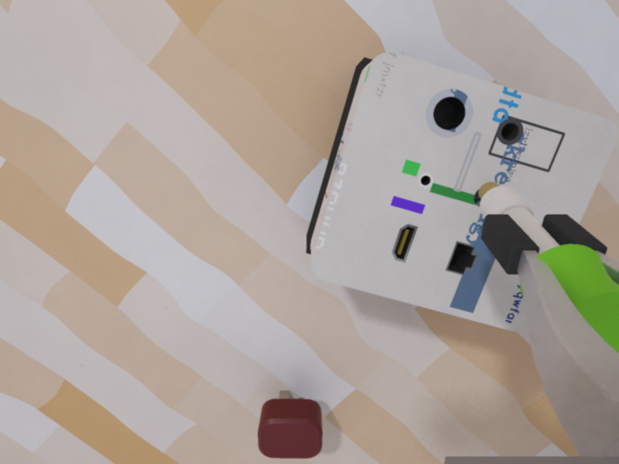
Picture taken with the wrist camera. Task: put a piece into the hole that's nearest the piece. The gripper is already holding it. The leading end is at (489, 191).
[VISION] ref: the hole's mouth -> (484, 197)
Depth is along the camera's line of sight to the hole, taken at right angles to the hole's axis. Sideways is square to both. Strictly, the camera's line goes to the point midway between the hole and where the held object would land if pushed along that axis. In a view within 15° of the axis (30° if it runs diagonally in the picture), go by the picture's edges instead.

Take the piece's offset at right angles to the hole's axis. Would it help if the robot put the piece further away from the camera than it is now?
Yes

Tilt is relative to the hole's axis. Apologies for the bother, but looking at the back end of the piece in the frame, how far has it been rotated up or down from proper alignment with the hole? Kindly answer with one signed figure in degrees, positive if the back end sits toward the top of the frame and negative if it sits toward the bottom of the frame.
-14°

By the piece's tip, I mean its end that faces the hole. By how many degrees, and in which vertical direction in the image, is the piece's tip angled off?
14° up

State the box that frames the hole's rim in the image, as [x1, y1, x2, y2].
[473, 187, 494, 207]

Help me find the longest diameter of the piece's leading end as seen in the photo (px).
22

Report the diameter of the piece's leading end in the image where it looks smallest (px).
17

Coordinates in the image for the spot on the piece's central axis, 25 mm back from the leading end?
(513, 220)

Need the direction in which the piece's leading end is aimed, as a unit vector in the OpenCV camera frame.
[0.02, -0.49, 0.87]

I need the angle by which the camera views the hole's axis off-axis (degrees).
24

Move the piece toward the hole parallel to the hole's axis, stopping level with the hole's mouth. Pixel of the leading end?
(482, 188)

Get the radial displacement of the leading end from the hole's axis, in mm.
3.9
